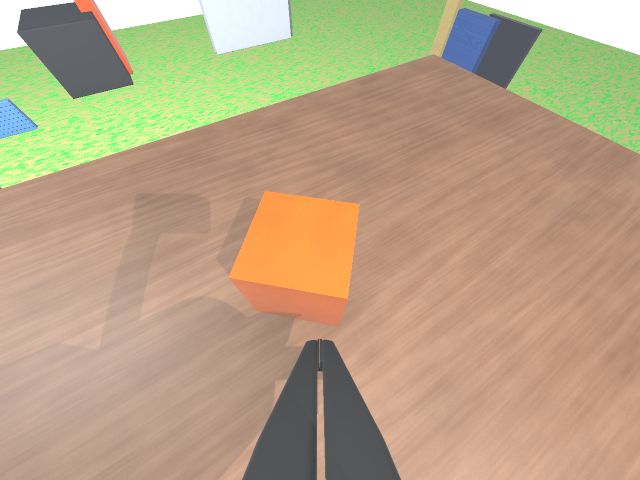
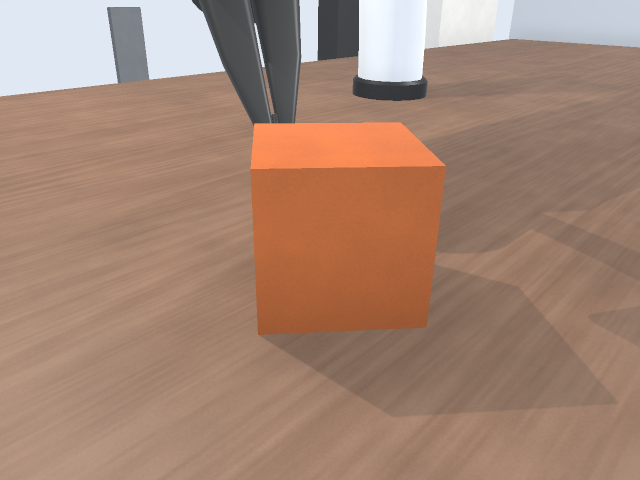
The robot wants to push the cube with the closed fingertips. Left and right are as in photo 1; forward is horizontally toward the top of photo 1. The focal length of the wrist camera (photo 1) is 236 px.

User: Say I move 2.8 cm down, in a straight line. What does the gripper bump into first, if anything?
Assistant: Nothing

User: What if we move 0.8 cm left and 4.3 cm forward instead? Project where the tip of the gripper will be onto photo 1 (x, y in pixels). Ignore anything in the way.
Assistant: (307, 265)

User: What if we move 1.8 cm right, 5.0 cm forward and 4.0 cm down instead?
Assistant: (344, 280)

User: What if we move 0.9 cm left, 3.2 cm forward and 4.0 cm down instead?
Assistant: (307, 304)
